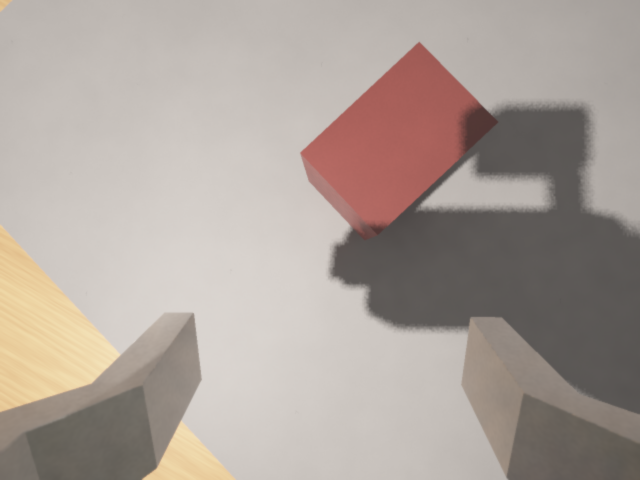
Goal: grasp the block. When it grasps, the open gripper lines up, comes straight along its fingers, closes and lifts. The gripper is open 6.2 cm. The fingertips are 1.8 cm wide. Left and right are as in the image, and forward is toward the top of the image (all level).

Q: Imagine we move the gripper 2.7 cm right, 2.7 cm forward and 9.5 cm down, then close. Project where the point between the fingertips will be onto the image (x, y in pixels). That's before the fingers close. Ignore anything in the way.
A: (385, 244)

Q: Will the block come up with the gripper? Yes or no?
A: No
